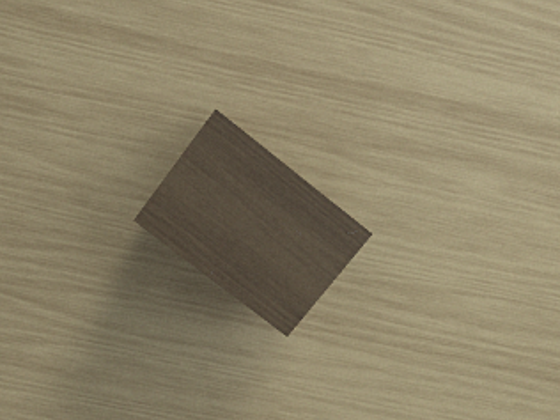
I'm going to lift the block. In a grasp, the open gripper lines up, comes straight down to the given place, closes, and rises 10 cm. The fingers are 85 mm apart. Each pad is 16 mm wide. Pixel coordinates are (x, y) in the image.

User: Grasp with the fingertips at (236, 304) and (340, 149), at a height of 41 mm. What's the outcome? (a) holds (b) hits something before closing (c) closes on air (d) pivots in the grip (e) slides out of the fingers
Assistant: a
